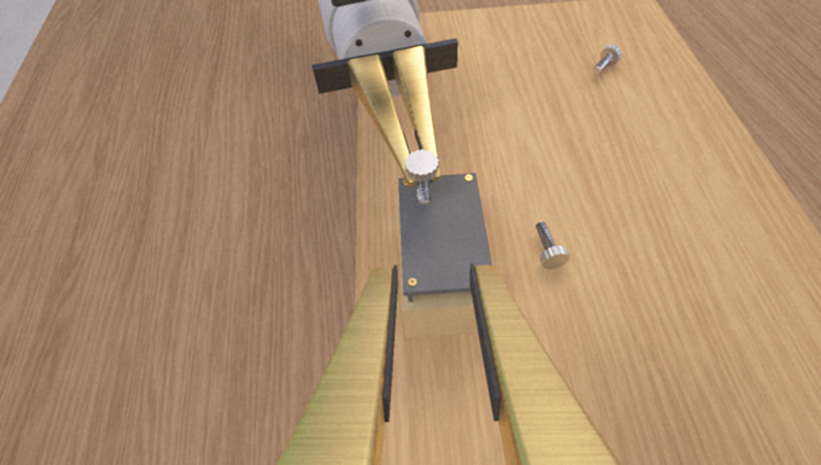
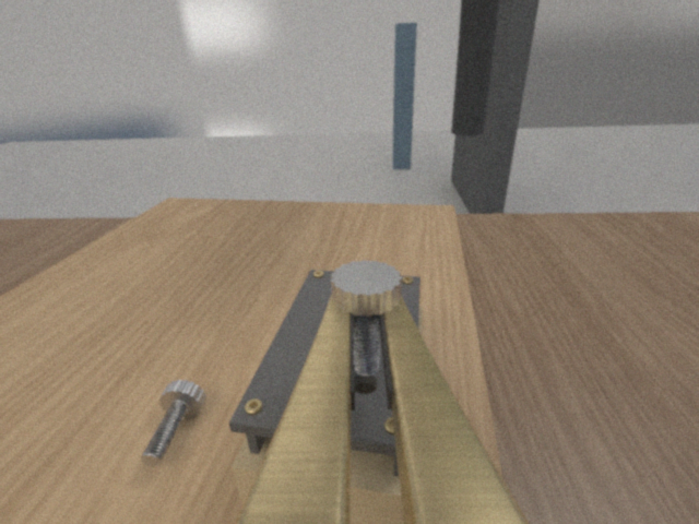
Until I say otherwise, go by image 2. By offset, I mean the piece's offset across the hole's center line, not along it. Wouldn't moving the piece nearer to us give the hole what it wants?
Yes
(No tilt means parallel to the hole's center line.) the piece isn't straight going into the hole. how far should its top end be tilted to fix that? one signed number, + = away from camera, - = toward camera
-2°
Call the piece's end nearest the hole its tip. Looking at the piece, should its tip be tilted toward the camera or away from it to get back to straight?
away
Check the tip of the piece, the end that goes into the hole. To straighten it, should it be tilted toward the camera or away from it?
Away from it
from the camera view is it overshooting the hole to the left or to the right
to the right
